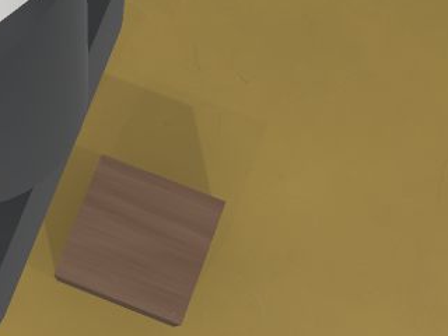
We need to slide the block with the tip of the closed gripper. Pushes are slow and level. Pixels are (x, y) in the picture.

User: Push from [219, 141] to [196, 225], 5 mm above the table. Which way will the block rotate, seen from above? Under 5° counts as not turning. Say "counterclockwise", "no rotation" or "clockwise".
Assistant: clockwise
